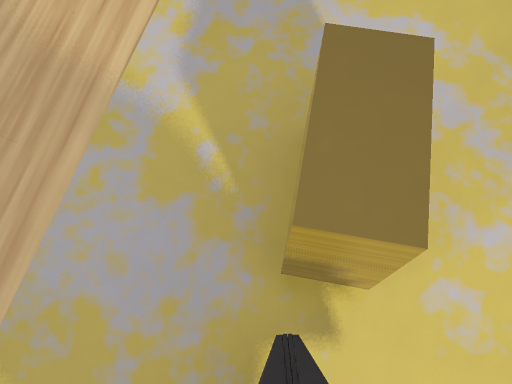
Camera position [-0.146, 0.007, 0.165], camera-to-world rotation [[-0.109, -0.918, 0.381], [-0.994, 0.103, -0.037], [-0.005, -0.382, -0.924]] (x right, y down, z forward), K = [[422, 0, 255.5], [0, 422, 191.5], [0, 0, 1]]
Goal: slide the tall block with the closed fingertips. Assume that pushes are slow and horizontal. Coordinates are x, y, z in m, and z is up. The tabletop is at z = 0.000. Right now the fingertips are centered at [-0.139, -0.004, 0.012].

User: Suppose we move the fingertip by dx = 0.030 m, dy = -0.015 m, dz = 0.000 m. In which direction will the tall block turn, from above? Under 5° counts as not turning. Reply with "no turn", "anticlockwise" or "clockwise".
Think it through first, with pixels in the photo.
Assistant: The push goes from [287, 341] to [315, 251].
In the photo, it goes mostly up.
The center of mass is at [349, 169]. Projected to the push's height, it's at [339, 189].
The push's line passes through the center of mass.
Pushing up, through the center of mass, slides it with almost no turn.
Answer: no turn

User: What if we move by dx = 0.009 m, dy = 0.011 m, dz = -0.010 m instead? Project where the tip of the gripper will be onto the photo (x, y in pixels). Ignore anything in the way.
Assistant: [252, 320]
